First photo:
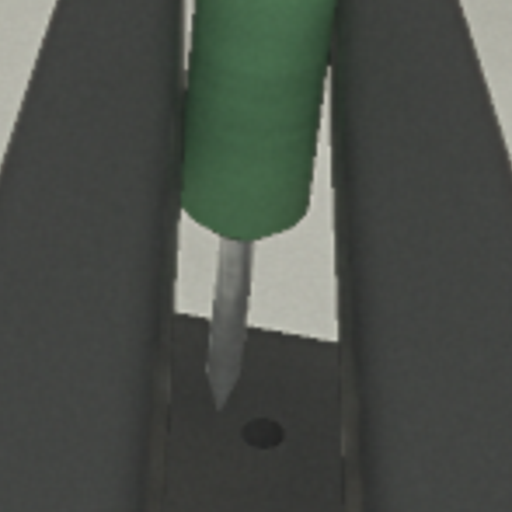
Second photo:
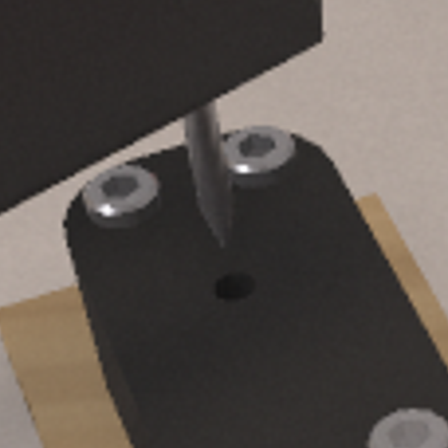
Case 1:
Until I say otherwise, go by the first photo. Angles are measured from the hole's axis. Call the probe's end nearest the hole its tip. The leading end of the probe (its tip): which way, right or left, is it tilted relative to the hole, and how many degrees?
Left, 3°
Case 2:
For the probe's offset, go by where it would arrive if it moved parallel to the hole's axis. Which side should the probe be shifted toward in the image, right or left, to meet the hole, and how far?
Right, 3 mm
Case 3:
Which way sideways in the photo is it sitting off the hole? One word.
left
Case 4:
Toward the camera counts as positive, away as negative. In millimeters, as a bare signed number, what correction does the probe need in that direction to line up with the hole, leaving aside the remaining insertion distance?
1
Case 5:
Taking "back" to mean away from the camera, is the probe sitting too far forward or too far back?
too far back
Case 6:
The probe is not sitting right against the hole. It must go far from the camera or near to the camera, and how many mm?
Near to the camera, by 1 mm.
